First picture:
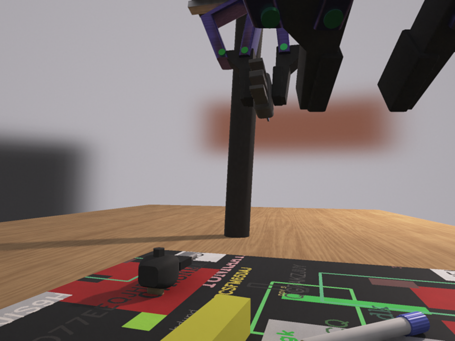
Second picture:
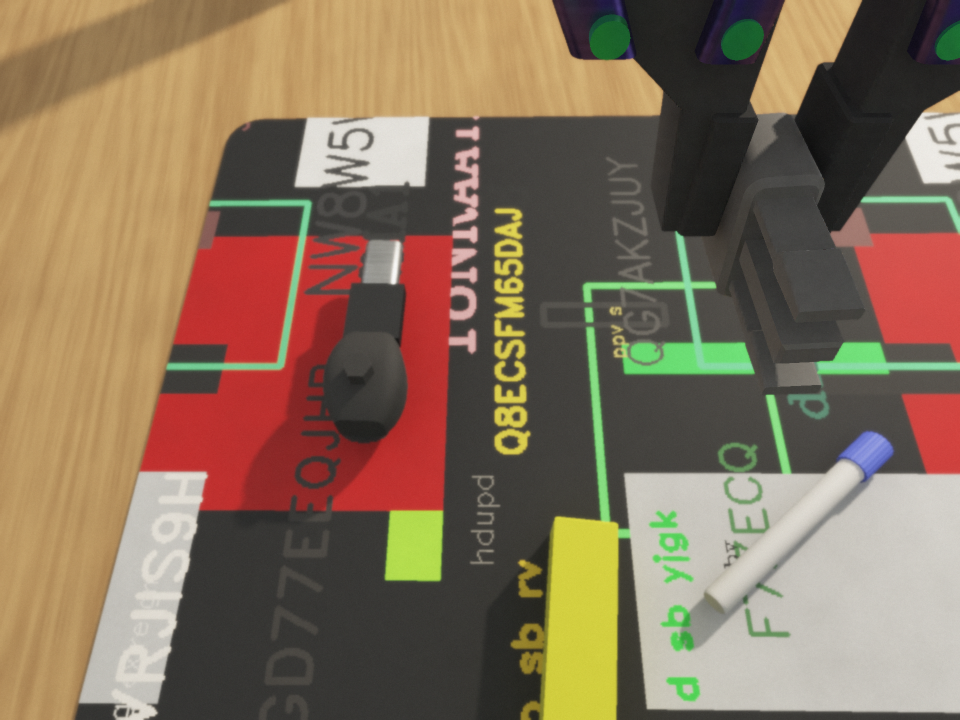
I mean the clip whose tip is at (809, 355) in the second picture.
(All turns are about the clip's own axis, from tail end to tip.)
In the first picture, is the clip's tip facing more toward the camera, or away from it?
Toward
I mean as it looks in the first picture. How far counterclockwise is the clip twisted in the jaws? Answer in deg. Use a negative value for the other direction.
5
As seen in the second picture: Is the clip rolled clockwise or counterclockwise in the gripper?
Counterclockwise
